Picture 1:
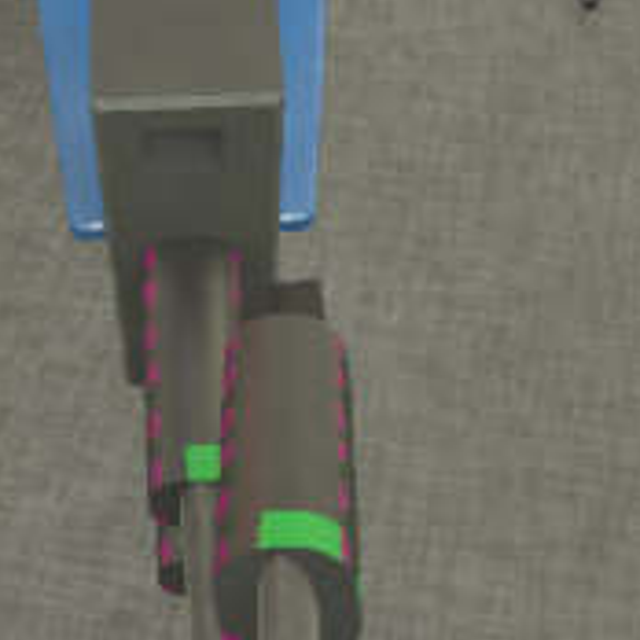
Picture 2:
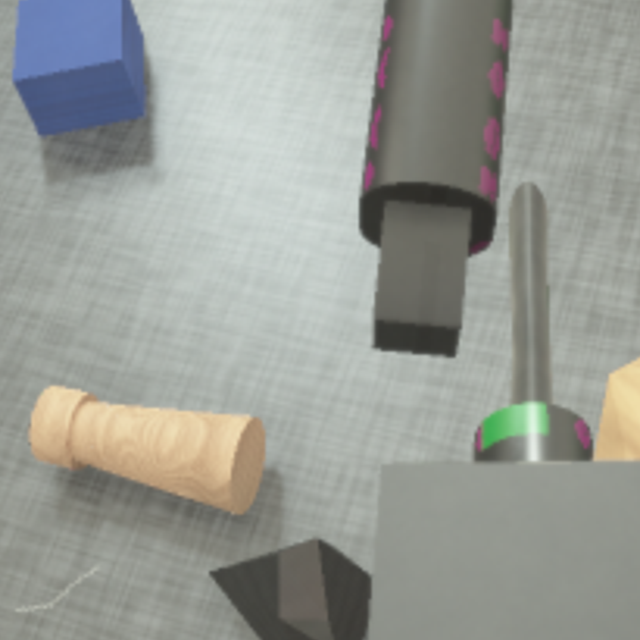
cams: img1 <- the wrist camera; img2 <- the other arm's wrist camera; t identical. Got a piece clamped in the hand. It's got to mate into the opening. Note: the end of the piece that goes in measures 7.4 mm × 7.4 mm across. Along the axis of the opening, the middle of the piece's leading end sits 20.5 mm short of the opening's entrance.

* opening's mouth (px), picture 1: (184, 150)
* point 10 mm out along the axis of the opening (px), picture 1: (188, 229)
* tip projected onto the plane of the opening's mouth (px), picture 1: (275, 142)
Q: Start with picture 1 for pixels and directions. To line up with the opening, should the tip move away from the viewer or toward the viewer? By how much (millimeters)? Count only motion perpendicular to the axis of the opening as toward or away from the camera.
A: away, 0.4 mm
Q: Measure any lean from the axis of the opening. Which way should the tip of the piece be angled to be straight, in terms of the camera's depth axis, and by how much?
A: Toward the camera, 25°
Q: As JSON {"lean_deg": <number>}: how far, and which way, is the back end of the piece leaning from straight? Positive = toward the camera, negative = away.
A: {"lean_deg": 25}
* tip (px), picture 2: (415, 339)
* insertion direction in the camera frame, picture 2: [0.01, 0.60, -0.80]
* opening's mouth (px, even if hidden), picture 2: (536, 533)
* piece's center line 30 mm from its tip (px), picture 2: (445, 40)
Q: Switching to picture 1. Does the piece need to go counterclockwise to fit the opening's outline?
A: No
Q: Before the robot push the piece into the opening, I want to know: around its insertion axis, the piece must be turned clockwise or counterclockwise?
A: Clockwise
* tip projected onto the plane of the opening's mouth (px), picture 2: (403, 529)
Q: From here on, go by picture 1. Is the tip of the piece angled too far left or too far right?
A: Too far right
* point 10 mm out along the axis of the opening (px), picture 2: (534, 435)
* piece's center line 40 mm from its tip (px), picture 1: (288, 593)
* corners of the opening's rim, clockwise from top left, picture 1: (144, 130), (223, 127), (223, 169), (147, 173)
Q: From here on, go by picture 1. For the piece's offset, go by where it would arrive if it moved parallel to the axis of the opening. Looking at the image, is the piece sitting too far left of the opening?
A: No
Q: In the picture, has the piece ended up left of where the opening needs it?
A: No
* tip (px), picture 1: (288, 309)
